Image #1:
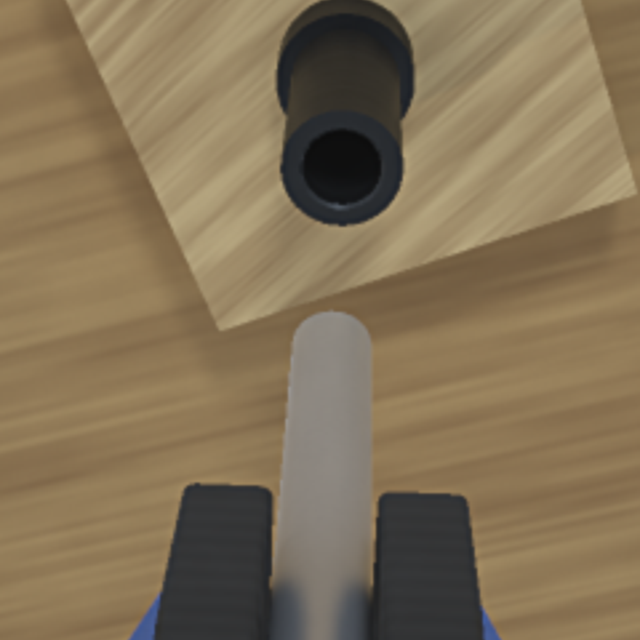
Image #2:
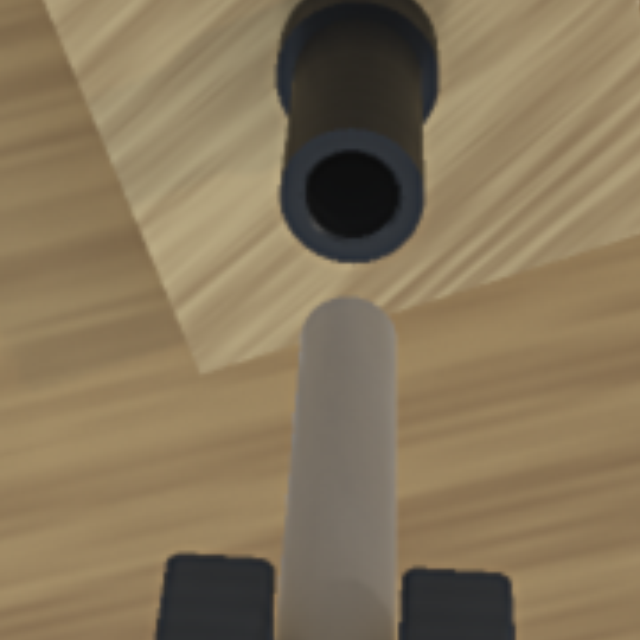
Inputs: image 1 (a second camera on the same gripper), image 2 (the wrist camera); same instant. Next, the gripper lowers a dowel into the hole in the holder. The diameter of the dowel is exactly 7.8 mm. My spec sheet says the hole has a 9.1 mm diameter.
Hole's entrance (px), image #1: (341, 169)
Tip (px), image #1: (331, 346)
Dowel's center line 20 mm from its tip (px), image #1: (327, 456)
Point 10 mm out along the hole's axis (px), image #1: (340, 204)
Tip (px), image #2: (348, 340)
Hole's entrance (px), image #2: (351, 196)
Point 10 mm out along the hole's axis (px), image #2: (349, 244)
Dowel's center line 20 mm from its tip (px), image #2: (342, 482)
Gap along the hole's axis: 34.9 mm
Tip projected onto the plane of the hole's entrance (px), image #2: (356, 157)
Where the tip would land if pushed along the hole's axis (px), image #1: (338, 203)

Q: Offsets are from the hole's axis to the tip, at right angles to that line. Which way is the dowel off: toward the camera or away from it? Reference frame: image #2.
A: Toward the camera, 4.2 mm.
